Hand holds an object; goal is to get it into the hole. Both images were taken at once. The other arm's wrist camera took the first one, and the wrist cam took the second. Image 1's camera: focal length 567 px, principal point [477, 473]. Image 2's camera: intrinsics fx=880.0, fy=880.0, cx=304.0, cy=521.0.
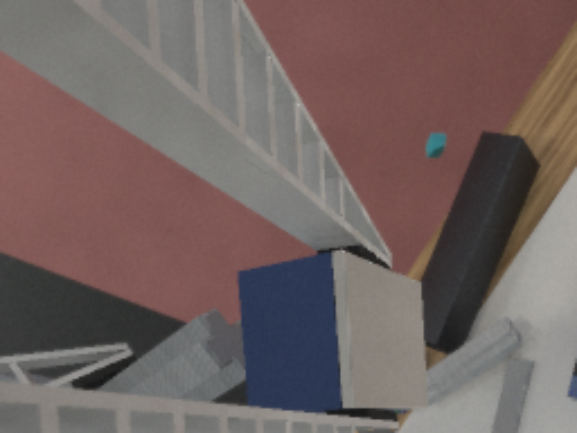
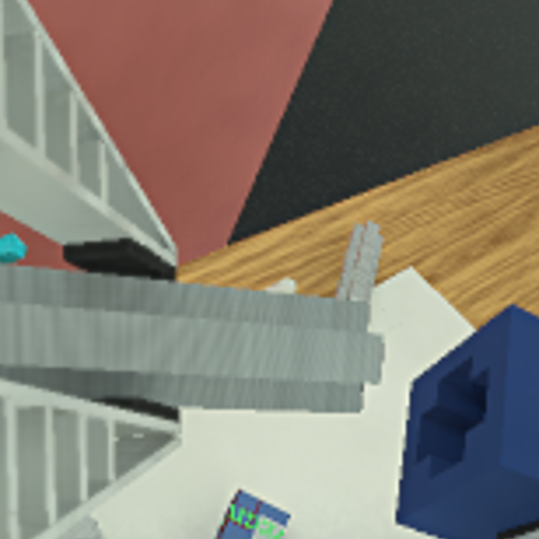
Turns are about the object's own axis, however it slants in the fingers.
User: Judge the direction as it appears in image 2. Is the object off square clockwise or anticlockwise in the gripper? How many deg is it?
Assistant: clockwise, 10.7°

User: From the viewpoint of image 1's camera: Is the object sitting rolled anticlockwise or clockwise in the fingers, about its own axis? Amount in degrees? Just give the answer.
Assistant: anticlockwise, 10.7°
